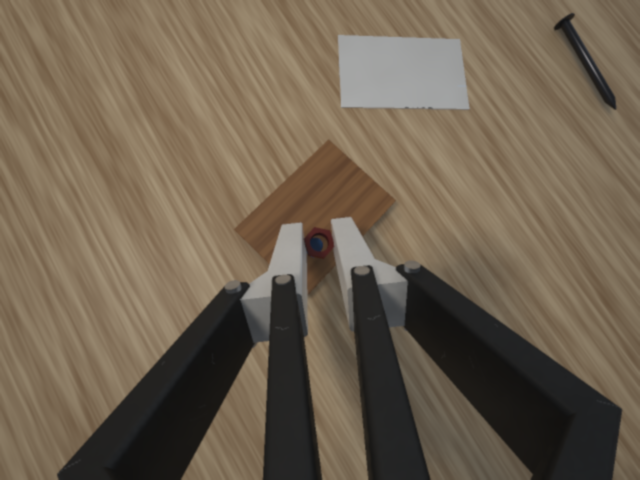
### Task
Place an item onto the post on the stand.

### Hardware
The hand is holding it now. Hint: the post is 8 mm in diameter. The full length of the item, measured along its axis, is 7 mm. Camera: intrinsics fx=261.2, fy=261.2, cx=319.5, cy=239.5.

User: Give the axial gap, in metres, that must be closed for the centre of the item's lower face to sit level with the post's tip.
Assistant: Unclear when looking along the axis: roughly 0.0000 to 0.0080 m. A side view would help.
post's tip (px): (315, 245)
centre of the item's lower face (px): (318, 244)
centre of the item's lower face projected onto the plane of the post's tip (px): (318, 244)

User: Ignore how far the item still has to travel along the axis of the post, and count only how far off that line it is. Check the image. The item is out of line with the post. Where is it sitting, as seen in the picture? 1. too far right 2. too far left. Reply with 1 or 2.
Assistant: 1

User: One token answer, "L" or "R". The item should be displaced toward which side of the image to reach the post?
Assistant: L
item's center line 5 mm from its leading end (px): (319, 242)
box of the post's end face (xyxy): [307, 237, 322, 253]
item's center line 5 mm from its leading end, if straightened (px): (319, 242)
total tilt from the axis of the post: 1°
